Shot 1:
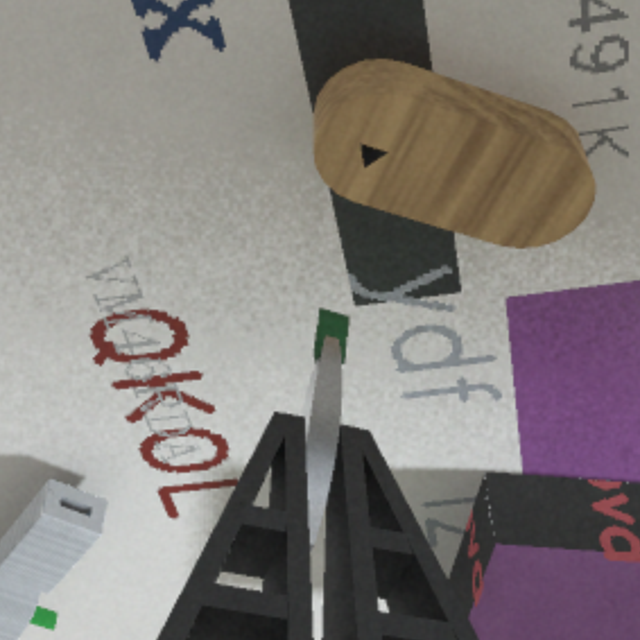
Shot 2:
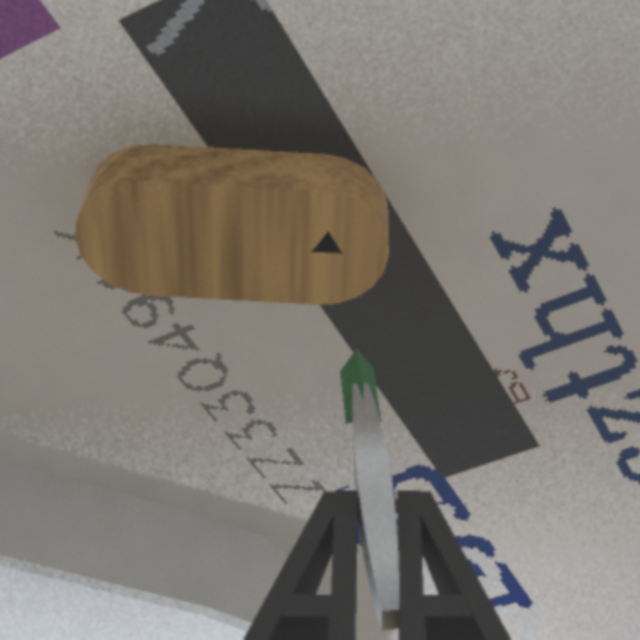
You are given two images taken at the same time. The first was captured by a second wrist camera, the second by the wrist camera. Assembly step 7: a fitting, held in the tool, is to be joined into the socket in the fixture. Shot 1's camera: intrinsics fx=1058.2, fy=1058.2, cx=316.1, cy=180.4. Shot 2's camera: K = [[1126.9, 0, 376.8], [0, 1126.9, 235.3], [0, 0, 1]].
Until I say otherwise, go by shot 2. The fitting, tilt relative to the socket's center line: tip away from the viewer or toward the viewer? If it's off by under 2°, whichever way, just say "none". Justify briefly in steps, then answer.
If it were straight, the fitting would be seen about 43° from end-on
It's seen about 44° from end-on
Its back end leans 44 - 43 = 1° away from the viewer, so its tip points toward the viewer
=> none
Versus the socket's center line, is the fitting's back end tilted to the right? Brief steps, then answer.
Tip at (356, 362)
30 mm back along its center line: (388, 604)
If it were straight, that would be at (351, 604)
The difference has a component of 36.7 px to the right
At about 11.65 px/mm, that's 36.7 / 11.65 = 3.2 mm
Its back end leans asin(3.2 / 30) = 6° that way, so its tip points to the left
=> Yes
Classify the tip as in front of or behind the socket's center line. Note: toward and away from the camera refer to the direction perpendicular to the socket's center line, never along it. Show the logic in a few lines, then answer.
Shot 2: tip at (356, 362), socket at (327, 245)
Shot 1: tip at (332, 317), socket at (371, 154)
Let g be the gap along the axis, d the offset away from shot 2's camera, and s the offset to the right in shot 2
s ≈ 3.9 mm
In shot 2 it looks 12.3 mm out along the axis: 0.61 g + 0.79 d - 0.02 s = 12.3
In shot 1 it looks 18.4 mm out along the axis: 0.58 g - 0.74 d - 0.34 s = 18.4
Solving: g = 27.2 mm, d = -5.3 mm
=> In front
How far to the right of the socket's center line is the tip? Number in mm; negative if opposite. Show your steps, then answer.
Tip at (356, 362), socket at (327, 245)
Gap along the axis ≈ 27.1 mm
Pushed straight in, it lands at (359, 213)
Its miss has a component of 30.9 px to the right
Scale that way ≈ 7.85 px/mm
Offset = 30.9 / 7.85 = 3.9 mm
=> 3.9
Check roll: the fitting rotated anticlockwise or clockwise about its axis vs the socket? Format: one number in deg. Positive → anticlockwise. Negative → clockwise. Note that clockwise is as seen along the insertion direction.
4
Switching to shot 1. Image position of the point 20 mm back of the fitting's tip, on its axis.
(314, 452)
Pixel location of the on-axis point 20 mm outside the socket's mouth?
(378, 252)
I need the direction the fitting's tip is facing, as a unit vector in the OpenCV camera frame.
[0.10, -0.57, 0.82]
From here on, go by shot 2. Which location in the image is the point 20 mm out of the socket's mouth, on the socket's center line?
(321, 351)
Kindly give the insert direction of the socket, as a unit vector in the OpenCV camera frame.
[0.00, -0.60, 0.80]
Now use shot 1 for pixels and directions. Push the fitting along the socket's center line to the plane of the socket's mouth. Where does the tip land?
(329, 177)
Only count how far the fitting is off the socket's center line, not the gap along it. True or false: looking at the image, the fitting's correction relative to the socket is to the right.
True
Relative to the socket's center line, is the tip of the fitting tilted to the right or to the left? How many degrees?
Right, 6°
